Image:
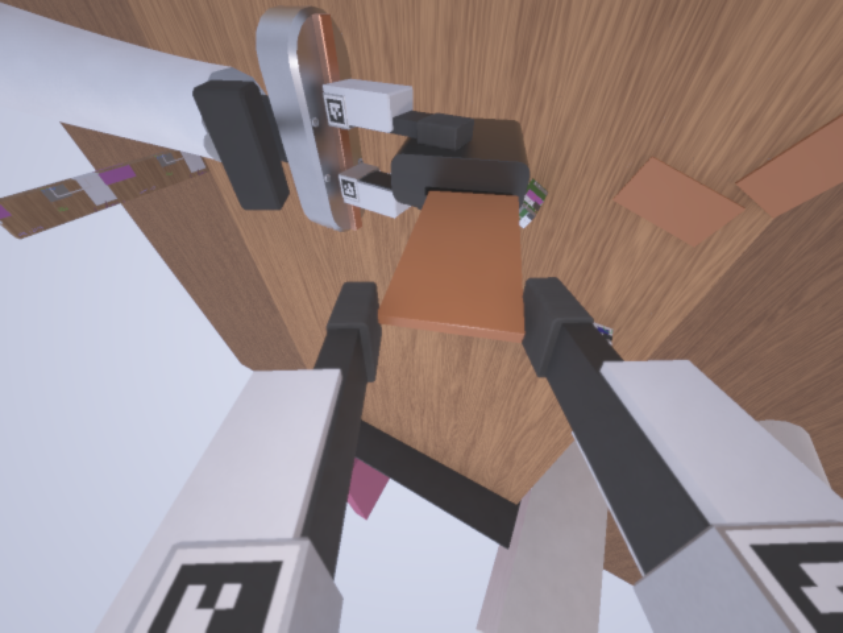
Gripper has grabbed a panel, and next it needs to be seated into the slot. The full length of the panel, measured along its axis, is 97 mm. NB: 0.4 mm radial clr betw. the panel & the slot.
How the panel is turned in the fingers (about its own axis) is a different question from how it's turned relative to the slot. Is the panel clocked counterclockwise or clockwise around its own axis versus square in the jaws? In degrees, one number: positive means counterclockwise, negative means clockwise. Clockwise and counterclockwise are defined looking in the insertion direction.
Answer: 1
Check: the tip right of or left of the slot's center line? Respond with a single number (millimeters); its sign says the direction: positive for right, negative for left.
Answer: 2.8
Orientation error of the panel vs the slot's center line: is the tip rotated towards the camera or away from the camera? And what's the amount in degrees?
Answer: 0 degrees
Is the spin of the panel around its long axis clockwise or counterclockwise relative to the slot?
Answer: counterclockwise
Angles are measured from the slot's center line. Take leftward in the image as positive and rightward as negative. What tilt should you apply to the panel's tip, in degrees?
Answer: 2°
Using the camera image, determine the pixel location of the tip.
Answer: (472, 197)
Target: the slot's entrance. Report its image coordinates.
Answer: (467, 194)
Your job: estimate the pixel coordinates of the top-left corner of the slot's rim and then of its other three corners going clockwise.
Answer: (425, 186), (513, 193), (510, 203), (424, 195)
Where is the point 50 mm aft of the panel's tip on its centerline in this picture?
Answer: (462, 248)
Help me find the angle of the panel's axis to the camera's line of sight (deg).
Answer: 24 degrees
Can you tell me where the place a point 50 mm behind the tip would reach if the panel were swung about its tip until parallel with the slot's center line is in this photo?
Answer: (465, 248)
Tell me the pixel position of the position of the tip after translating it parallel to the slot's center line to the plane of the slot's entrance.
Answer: (473, 193)
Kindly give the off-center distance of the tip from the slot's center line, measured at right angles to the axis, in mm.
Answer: 2.9 mm
